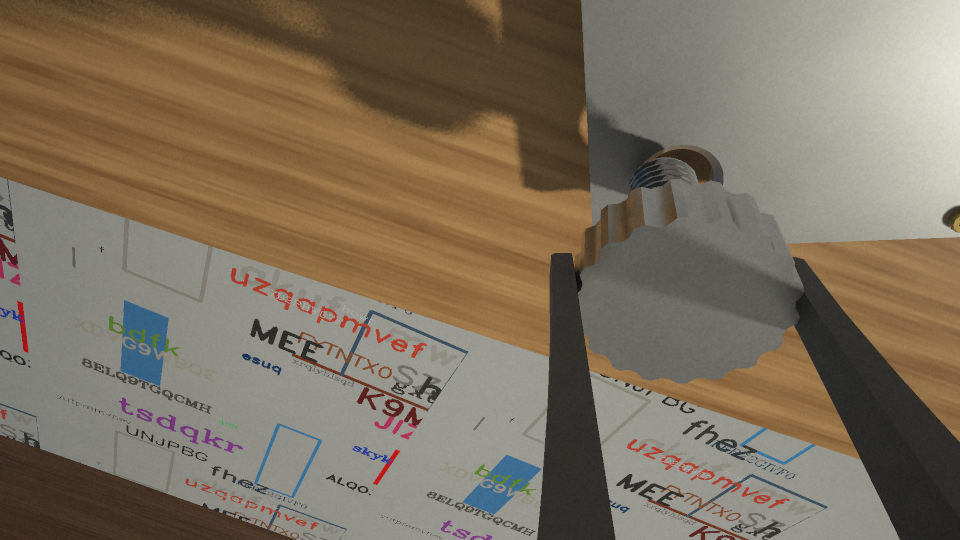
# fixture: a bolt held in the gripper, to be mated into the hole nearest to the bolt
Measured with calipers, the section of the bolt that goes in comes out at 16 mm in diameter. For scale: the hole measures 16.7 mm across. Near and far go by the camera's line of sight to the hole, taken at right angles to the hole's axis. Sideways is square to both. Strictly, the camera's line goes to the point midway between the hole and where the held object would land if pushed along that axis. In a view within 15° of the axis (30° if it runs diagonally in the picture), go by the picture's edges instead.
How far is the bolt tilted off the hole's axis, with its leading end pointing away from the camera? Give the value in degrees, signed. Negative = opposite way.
1
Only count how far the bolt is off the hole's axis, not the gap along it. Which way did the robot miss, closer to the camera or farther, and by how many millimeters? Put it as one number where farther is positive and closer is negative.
-3.5 mm
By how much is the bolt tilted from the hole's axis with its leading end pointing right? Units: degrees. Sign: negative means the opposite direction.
1
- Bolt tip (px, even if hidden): (661, 186)
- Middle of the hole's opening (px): (678, 183)
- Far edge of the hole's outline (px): (684, 211)
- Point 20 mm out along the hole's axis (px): (689, 229)
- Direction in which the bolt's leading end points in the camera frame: [0.16, -0.60, 0.78]
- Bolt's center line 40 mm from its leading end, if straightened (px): (683, 296)
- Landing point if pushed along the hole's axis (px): (659, 175)
